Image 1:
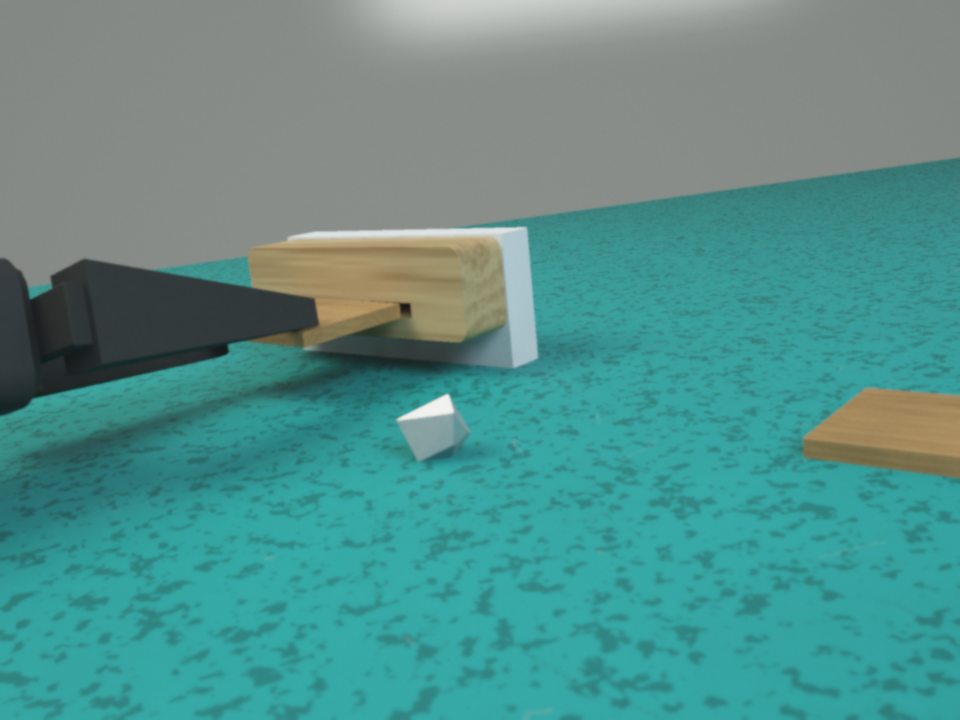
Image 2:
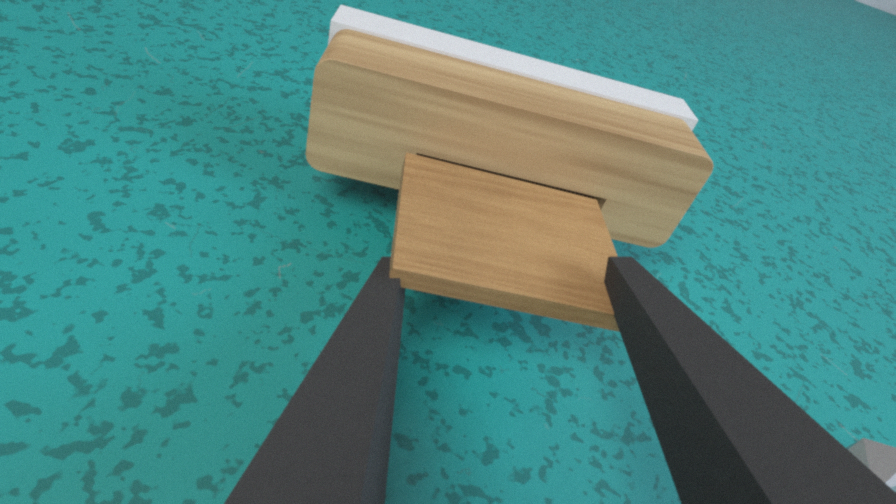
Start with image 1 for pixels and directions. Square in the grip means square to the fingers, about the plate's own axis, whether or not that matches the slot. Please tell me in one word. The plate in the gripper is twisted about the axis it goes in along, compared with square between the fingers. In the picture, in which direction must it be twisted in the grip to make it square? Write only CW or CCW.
CCW
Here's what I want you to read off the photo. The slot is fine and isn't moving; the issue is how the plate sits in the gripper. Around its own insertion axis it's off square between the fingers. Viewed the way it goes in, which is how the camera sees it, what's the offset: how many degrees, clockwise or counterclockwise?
16 degrees clockwise
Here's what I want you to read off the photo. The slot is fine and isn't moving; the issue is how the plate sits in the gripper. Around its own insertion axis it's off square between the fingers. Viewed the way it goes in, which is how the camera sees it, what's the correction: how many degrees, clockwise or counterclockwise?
16 degrees counterclockwise
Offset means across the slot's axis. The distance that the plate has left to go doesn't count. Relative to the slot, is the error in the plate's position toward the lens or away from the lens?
Away from the lens
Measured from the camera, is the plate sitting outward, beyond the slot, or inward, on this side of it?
Outward
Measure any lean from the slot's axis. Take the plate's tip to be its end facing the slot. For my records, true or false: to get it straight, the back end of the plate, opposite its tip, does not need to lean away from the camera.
False
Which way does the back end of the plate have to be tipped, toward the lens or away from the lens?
Away from the lens
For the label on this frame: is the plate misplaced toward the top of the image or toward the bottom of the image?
Top
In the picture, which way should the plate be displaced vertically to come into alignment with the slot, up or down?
Down
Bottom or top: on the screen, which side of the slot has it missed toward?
top
